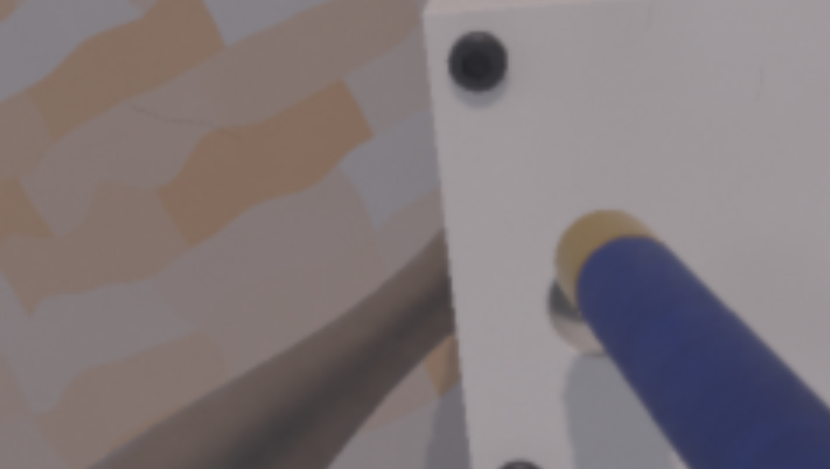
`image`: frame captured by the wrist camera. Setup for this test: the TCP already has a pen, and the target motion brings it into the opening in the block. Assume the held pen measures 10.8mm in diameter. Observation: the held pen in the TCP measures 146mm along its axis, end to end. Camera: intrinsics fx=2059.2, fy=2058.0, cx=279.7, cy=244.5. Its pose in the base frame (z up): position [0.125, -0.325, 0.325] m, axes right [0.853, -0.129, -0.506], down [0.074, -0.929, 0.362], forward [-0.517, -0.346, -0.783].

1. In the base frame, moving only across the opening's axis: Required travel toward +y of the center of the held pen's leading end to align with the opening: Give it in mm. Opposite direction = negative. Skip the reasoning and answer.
-11.3
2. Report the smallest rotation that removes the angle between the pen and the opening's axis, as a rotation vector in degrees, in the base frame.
[8, -13, -3]
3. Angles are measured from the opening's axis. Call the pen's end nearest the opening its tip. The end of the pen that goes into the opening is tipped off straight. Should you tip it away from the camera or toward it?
toward
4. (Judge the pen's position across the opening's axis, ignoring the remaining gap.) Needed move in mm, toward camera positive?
-11.4 mm
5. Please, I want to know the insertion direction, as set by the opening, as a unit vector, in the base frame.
[-0.35, 0.00, -0.94]
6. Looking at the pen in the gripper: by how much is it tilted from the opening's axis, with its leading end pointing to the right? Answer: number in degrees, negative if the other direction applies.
-11
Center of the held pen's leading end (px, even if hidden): [604, 259]
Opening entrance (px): [603, 307]
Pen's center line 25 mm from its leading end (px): [652, 315]
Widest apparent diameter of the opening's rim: 113 px
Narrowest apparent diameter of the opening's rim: 102 px
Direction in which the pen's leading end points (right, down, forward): [-0.02, -0.20, 0.98]
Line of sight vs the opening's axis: 23 degrees
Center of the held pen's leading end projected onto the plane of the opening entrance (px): [609, 211]
